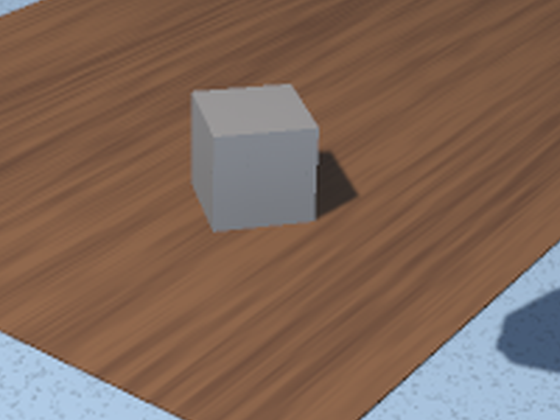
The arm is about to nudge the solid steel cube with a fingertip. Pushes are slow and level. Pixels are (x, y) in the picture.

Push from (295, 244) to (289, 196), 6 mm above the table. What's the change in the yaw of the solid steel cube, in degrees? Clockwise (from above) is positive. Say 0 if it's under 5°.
-28
